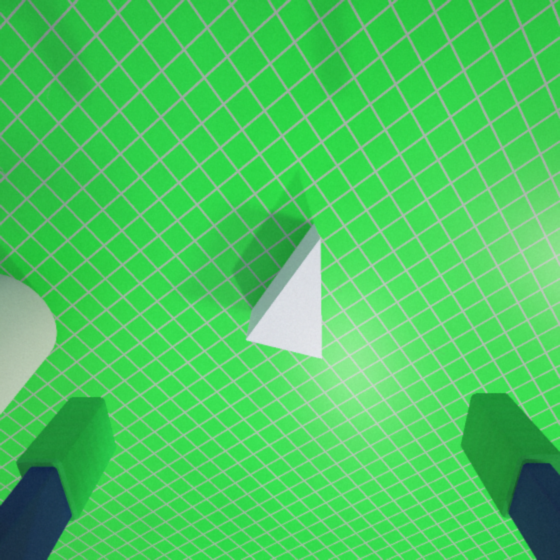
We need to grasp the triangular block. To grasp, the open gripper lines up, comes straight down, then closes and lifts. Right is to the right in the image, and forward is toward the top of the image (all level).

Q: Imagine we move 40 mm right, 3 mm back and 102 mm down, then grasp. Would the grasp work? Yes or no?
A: No

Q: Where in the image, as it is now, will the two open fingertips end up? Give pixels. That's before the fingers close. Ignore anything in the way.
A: (277, 285) and (445, 282)

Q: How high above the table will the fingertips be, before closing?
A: 4 mm

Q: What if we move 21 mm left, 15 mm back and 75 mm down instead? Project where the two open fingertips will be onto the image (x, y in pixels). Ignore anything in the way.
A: (146, 330) and (334, 327)

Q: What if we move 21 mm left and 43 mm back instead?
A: (65, 539) and (363, 538)

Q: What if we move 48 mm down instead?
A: (170, 329) and (402, 326)

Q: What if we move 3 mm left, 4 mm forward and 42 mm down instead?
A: (155, 327) and (400, 323)

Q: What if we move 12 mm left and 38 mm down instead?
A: (128, 343) and (377, 340)

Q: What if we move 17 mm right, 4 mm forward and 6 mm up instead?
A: (170, 429) and (558, 425)
